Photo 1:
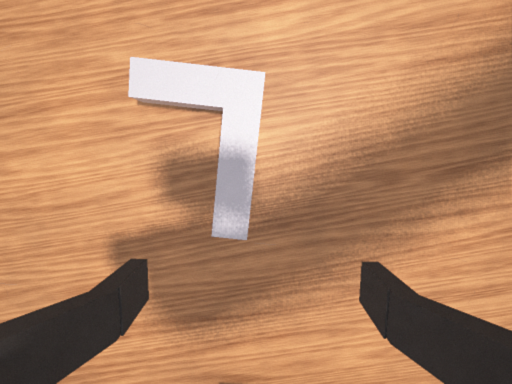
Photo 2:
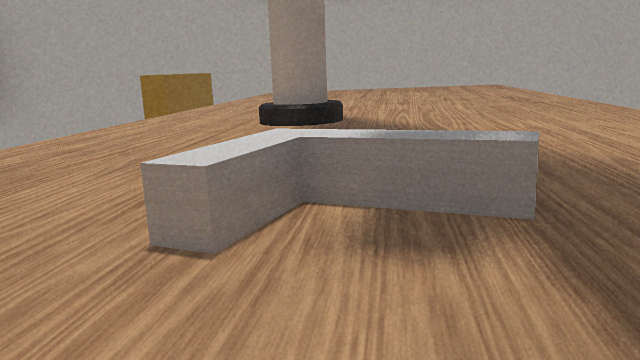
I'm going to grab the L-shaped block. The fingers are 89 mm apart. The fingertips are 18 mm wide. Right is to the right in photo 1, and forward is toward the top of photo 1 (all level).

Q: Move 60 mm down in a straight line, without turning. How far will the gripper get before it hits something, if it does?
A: All the way
